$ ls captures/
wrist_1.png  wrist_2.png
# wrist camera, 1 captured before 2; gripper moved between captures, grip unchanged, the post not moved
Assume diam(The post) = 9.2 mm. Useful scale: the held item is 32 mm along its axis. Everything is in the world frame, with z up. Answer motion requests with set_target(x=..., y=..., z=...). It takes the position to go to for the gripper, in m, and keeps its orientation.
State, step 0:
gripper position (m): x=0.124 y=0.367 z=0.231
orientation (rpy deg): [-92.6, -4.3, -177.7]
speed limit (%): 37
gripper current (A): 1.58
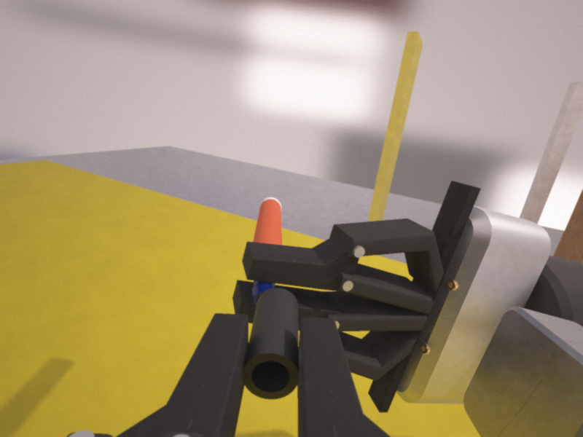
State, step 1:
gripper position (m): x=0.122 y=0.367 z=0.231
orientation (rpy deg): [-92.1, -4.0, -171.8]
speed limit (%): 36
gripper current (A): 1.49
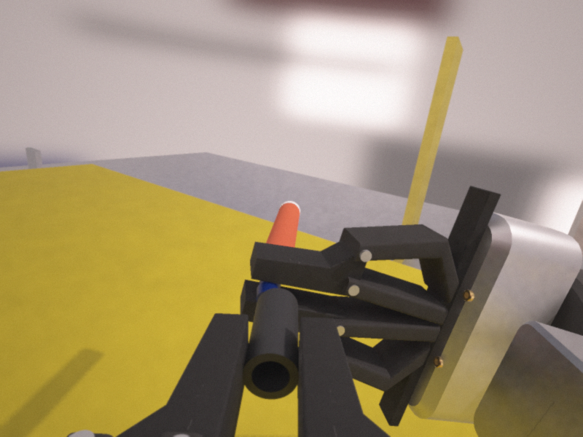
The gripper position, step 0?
x=0.124 y=0.367 z=0.231
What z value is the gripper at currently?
0.231 m
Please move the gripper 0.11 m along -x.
set_target(x=0.012, y=0.367, z=0.231)
